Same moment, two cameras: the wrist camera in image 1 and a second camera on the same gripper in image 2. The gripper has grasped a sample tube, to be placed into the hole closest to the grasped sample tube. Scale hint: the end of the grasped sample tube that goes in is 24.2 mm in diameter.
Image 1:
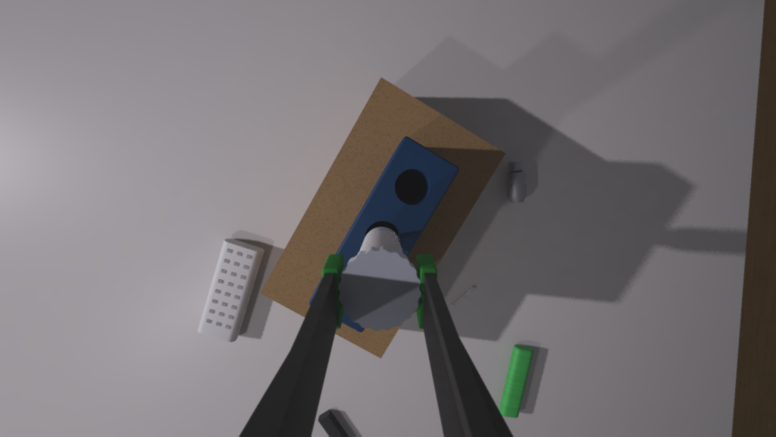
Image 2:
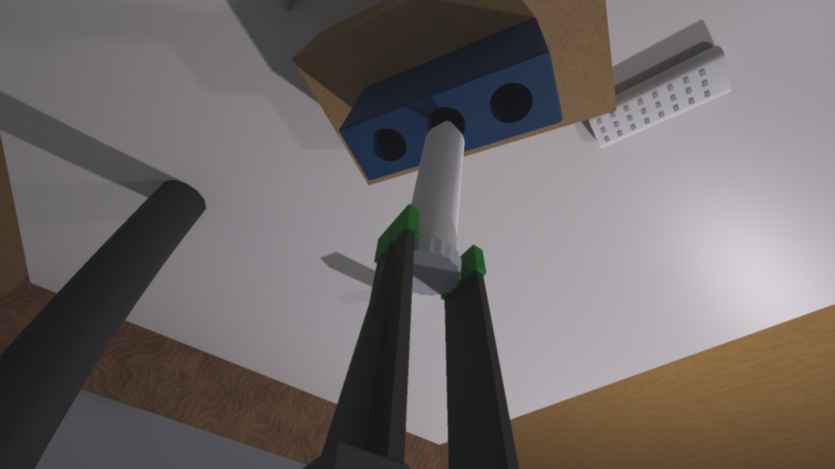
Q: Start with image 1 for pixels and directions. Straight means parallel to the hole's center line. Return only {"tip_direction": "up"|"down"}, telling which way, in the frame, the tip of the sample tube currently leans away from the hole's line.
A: {"tip_direction": "down"}

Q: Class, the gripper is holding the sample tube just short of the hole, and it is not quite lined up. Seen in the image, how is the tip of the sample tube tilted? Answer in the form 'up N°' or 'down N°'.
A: down 2°

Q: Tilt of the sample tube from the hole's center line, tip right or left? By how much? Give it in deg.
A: right, 1°

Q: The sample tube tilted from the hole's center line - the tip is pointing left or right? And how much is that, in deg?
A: right, 1°

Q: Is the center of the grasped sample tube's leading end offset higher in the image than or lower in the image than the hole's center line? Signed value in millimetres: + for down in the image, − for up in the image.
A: +1

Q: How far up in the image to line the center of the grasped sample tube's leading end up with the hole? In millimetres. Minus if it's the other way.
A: +1

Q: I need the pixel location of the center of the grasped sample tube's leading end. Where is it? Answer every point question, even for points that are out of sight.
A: (381, 240)

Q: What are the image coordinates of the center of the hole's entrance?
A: (382, 238)

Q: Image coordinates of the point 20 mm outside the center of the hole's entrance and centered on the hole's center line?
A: (383, 243)

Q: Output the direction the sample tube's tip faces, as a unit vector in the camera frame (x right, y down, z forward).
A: [0.00, -0.08, 1.00]

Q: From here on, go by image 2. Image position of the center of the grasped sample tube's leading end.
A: (447, 125)

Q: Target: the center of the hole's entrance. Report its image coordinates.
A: (445, 125)

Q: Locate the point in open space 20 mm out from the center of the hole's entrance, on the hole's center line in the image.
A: (443, 140)

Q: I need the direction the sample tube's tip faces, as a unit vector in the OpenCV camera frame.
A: [0.14, -0.70, 0.70]

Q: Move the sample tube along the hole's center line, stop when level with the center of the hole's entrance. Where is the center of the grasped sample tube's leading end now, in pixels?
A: (447, 124)

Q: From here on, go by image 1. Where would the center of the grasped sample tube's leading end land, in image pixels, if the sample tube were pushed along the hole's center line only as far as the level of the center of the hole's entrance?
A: (381, 240)
